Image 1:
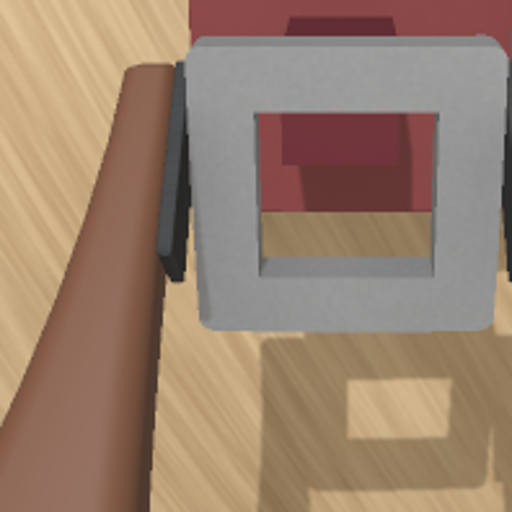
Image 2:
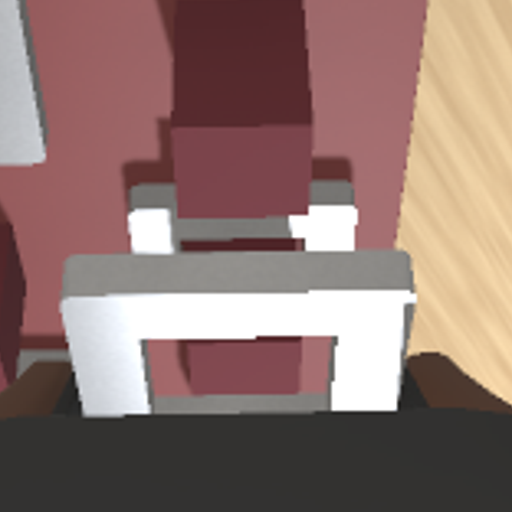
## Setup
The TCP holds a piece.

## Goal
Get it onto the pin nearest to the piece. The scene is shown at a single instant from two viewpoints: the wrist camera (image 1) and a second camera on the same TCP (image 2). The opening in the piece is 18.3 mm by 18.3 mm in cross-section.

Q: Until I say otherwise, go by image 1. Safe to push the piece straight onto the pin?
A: Yes. It's lined up and straight, so guide it straight on.

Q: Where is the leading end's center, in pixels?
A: [346, 180]

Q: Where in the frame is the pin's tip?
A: [340, 109]

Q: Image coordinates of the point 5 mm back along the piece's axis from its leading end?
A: [346, 198]

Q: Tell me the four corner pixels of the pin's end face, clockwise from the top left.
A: [279, 52], [400, 52], [398, 165], [282, 165]

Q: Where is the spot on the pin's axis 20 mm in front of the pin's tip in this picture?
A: [339, 163]

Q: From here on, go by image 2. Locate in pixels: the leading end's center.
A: [239, 347]

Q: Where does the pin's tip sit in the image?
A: [242, 174]

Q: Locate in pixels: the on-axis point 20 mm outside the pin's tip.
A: [246, 318]

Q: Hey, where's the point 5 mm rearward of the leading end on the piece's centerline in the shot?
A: [239, 389]

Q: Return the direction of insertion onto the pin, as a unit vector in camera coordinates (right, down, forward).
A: [-0.02, -0.77, 0.63]

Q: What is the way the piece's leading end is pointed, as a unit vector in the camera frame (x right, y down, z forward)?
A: [-0.02, -0.77, 0.63]

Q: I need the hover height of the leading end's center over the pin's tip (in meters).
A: 0.0238 m

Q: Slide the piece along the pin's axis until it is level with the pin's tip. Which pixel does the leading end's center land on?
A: [235, 171]

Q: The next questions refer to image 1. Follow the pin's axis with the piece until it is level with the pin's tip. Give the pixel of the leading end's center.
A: [346, 112]
